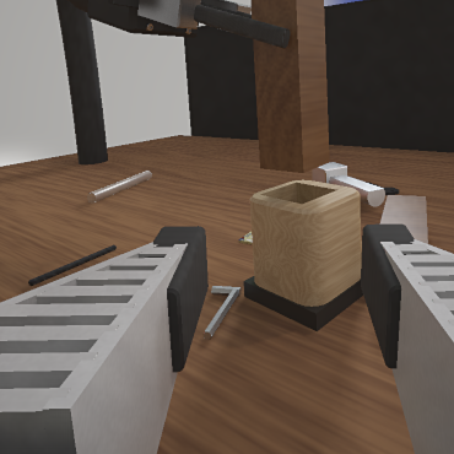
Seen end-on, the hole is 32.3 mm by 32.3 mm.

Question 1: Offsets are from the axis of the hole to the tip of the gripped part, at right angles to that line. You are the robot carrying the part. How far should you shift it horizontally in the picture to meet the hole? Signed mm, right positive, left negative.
+1.4 mm
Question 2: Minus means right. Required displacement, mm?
-1.4 mm
